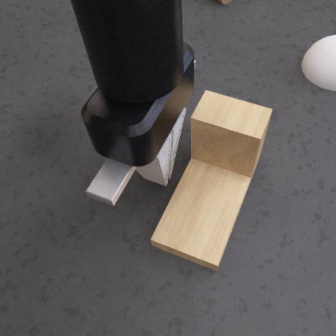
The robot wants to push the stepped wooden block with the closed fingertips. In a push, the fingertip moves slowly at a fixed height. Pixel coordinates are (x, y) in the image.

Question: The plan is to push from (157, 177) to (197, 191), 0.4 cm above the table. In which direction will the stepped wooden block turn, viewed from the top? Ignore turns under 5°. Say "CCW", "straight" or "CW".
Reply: CCW

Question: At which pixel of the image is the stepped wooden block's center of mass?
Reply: (219, 164)

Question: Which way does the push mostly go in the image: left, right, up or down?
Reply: right
